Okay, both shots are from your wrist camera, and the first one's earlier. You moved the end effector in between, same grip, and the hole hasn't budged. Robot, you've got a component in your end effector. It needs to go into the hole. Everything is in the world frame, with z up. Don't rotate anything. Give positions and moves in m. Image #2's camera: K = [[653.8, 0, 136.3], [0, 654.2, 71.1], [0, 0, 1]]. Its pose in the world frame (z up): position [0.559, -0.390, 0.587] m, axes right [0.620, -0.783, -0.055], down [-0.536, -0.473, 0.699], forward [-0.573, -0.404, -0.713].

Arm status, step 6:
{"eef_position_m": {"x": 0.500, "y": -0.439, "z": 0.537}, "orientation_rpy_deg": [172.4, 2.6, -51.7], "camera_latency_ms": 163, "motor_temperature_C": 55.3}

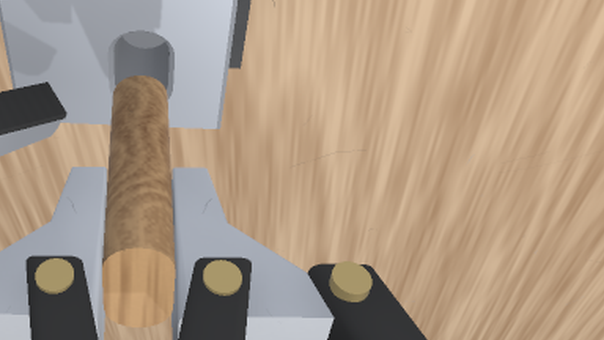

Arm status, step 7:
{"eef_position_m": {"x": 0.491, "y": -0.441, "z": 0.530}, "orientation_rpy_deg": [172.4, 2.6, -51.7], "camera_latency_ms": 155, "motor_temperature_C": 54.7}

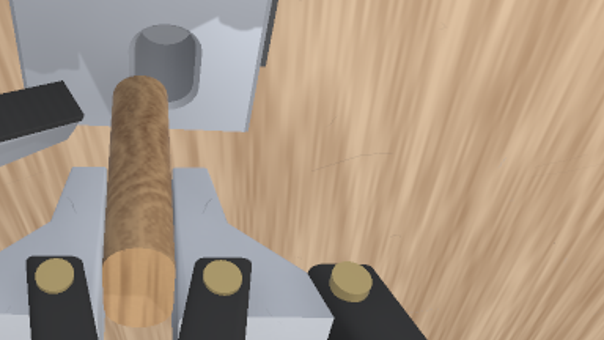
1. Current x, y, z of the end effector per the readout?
{"x": 0.491, "y": -0.441, "z": 0.530}
